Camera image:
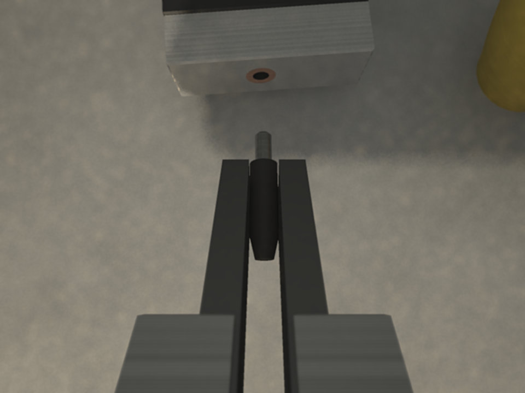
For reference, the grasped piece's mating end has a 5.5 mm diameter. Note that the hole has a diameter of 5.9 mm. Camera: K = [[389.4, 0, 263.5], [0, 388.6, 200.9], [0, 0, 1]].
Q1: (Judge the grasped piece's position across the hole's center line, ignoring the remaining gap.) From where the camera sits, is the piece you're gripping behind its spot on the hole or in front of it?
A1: In front
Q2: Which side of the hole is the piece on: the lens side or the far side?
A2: the lens side
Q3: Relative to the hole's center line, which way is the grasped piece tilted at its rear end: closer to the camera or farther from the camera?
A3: Closer
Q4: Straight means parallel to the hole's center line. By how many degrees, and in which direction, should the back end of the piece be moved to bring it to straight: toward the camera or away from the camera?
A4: 7°, away from the camera
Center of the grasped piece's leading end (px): (263, 133)
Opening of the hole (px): (260, 75)
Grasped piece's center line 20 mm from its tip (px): (263, 189)
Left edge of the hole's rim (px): (252, 76)
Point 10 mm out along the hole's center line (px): (263, 101)
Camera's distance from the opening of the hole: 14.7 cm
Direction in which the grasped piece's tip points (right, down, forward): [-0.01, -0.95, 0.30]
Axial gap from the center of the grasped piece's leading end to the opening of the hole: 2.37 cm
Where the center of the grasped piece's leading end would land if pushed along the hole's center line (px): (258, 69)
